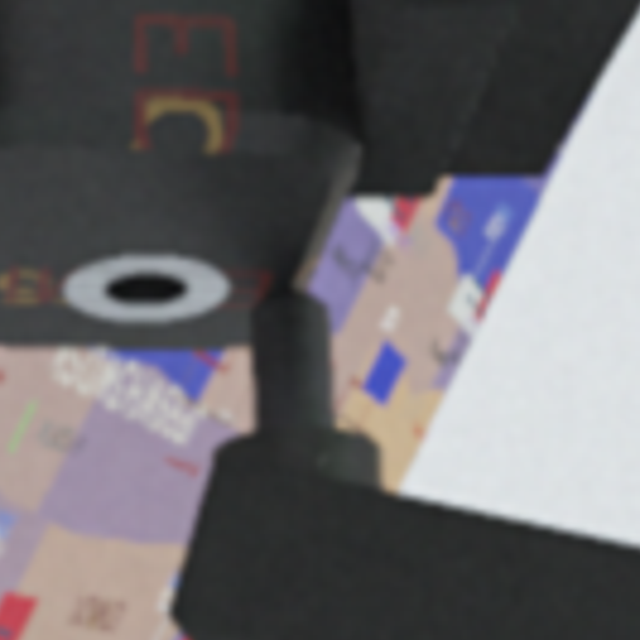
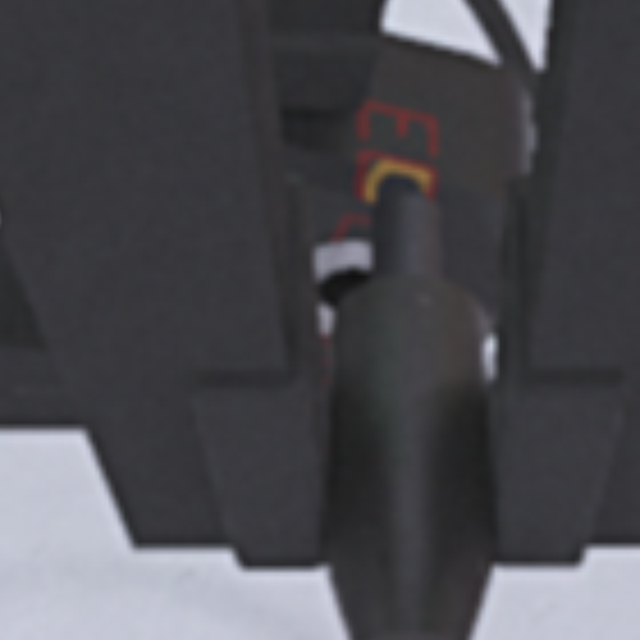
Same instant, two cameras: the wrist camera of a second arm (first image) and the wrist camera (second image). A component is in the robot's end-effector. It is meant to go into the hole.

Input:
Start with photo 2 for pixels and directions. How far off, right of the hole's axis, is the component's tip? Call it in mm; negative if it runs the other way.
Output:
4
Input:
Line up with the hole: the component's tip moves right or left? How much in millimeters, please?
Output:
Left, 4 mm
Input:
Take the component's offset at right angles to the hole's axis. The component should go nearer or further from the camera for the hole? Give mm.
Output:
Further, 9 mm.
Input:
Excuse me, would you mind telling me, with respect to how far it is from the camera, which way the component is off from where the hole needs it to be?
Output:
Too near the camera
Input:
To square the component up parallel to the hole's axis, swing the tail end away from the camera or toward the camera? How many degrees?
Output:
0 deg
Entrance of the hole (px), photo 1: (146, 289)
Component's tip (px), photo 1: (289, 300)
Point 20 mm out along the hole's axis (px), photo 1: (151, 576)
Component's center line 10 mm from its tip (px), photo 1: (295, 440)
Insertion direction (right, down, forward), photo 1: [-0.02, -0.93, 0.38]
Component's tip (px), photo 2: (407, 211)
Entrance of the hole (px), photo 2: (353, 290)
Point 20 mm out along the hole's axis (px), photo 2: (351, 501)
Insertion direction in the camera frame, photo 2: [-0.01, -0.88, 0.48]
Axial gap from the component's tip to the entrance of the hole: 0 mm
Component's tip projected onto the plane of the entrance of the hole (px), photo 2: (407, 210)
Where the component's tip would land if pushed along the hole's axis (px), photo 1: (289, 298)
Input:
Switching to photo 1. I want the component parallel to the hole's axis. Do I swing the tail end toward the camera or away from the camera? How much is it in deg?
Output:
0 deg
